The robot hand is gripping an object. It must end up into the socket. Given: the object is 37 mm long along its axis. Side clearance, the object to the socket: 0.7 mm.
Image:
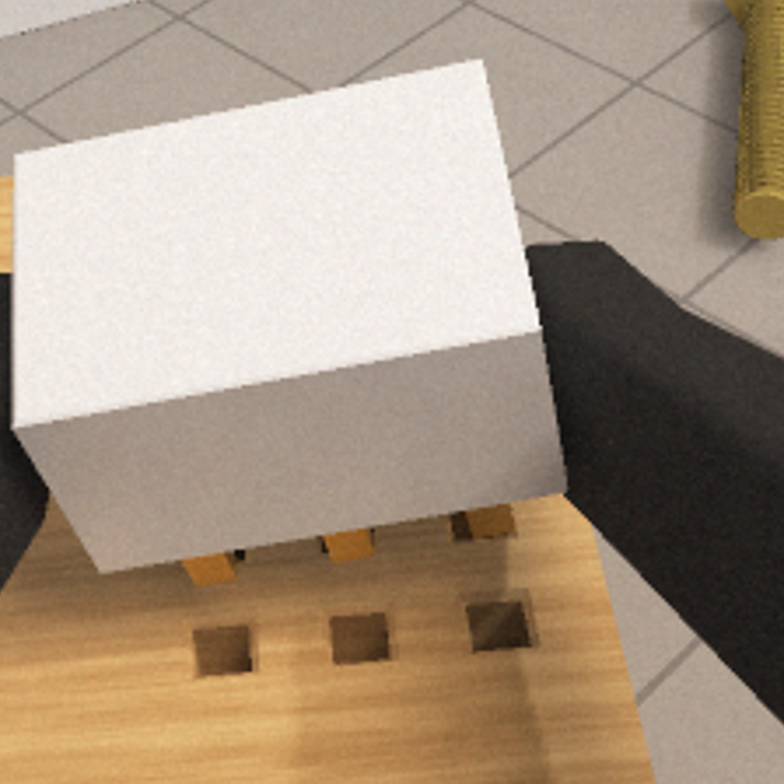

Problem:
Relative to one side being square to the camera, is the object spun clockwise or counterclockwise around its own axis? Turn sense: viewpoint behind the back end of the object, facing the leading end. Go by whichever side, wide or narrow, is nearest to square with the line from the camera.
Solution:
Clockwise
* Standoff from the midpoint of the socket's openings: 9.1 mm
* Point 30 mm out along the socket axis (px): [334, 337]

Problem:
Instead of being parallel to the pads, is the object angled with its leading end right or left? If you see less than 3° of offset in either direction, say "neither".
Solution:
Right
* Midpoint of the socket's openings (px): [352, 577]

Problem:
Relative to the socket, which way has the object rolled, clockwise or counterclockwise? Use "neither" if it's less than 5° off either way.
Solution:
neither
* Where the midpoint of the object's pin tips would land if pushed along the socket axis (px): [349, 546]

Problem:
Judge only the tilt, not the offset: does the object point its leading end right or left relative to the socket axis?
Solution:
Right

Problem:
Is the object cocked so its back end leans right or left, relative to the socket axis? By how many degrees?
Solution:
8° left

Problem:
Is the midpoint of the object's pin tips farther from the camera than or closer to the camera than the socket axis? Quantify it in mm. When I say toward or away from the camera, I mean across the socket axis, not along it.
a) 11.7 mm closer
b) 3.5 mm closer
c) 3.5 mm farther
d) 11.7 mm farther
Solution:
c

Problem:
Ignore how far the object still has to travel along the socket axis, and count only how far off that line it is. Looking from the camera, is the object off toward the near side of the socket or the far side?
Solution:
Far side
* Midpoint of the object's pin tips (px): [344, 479]

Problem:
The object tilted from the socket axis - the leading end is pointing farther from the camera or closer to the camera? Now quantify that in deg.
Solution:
11° farther

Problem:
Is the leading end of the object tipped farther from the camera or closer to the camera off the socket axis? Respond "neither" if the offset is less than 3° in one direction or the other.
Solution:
Farther
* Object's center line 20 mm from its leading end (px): [300, 356]
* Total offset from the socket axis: 3.5 mm
